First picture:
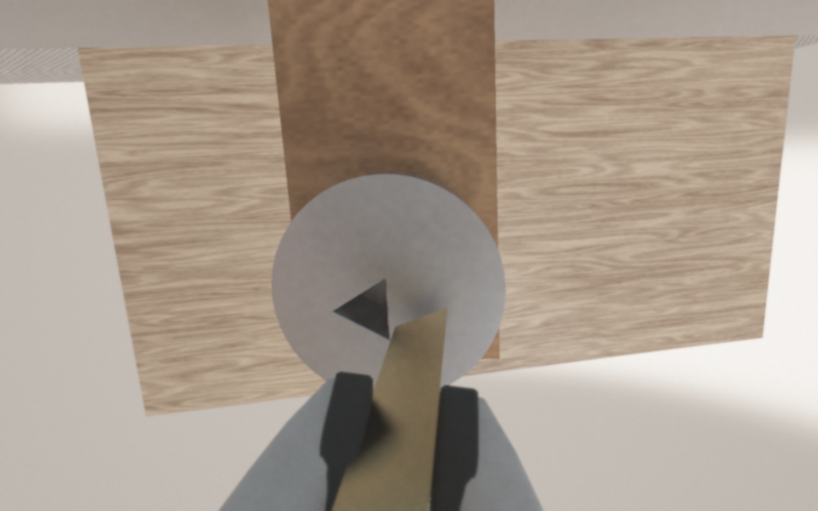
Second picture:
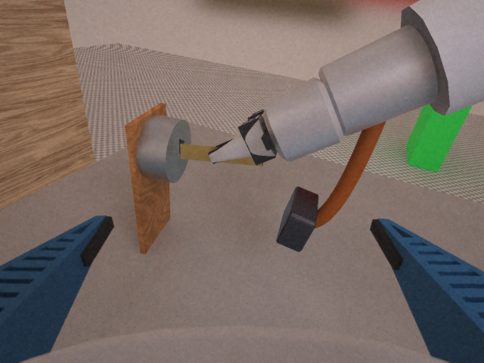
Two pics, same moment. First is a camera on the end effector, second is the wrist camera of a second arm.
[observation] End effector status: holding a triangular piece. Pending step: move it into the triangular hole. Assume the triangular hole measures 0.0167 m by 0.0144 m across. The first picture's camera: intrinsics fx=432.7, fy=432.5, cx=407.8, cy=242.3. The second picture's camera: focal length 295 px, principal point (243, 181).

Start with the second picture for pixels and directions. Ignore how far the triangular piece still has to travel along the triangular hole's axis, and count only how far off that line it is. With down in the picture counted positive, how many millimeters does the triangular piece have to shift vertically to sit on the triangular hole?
-4.4 mm

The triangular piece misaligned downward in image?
Yes

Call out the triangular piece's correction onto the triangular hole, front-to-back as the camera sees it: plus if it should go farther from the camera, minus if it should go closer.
+14.9 mm

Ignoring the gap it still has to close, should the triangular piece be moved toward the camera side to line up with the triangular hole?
No

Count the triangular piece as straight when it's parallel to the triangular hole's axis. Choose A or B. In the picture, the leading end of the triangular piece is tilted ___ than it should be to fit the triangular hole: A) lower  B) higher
A

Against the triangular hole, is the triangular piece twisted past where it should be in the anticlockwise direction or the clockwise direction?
clockwise

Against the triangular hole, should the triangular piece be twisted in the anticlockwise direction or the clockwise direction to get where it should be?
anticlockwise

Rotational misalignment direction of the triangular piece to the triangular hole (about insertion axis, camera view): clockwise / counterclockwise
clockwise

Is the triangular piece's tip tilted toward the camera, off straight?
Yes.

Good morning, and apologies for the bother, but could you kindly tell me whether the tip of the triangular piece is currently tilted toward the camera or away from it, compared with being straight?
Toward
